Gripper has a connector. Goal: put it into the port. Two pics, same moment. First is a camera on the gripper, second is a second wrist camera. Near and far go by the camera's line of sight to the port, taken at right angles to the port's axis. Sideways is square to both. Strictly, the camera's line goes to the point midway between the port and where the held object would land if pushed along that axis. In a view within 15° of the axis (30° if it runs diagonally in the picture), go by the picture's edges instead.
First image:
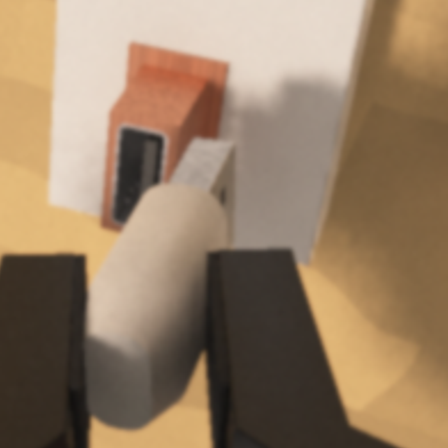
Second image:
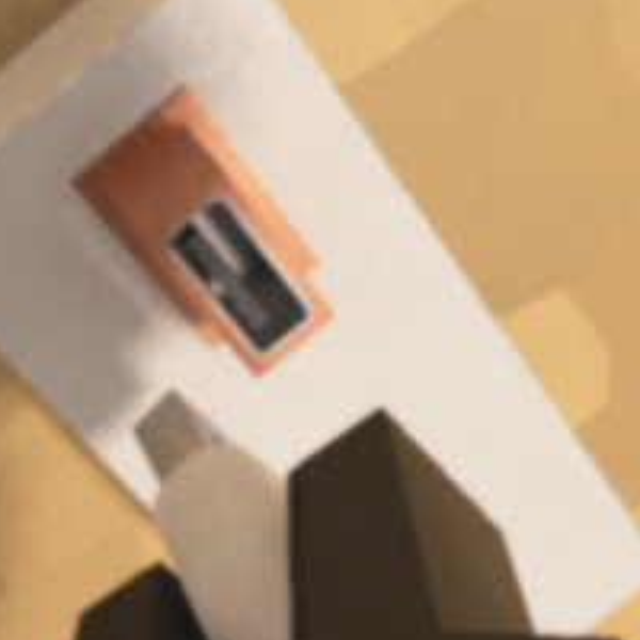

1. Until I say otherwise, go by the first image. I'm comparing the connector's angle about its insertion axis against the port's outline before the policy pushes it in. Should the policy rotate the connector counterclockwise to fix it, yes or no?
No.
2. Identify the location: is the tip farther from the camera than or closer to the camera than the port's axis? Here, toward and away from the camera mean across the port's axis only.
closer
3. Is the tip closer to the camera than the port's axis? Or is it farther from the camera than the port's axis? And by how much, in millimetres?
8.7 mm closer
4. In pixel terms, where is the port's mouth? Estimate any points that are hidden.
(138, 179)
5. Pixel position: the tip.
(214, 190)
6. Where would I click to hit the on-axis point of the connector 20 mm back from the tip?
(161, 294)
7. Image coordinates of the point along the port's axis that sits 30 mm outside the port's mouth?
(46, 328)
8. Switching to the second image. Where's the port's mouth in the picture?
(241, 278)
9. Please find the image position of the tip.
(204, 452)
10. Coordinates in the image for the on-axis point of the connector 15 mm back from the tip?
(258, 546)
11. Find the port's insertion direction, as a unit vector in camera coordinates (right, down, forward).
[-0.29, -0.51, 0.81]
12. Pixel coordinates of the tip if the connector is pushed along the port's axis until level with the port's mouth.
(181, 410)
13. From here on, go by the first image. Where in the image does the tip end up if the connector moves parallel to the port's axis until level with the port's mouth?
(231, 156)
